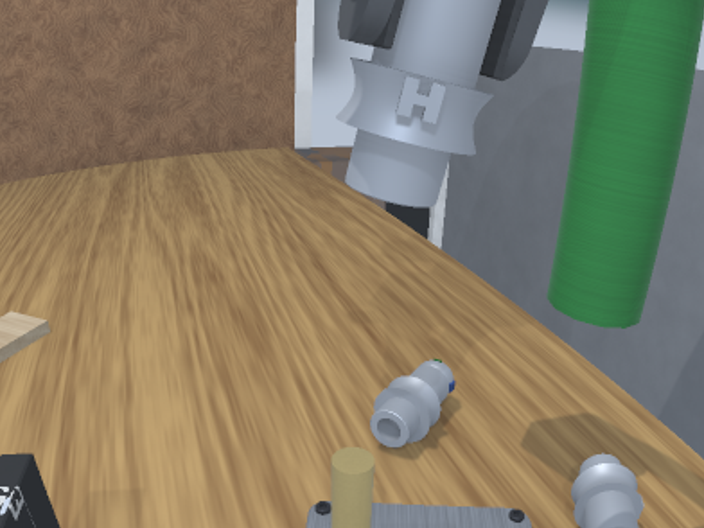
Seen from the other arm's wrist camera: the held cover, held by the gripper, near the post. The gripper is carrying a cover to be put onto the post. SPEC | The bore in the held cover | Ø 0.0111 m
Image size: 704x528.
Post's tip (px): (353, 460)
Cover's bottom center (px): (390, 191)
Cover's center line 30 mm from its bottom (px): (431, 43)
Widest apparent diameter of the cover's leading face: 94 px
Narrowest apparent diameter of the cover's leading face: 20 px
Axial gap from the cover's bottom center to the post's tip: 66.8 mm
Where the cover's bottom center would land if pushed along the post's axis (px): (374, 464)

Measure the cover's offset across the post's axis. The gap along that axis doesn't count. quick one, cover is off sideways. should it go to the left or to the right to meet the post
to the left

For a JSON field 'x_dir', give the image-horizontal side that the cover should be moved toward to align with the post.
left

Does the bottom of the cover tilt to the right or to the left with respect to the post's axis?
Left
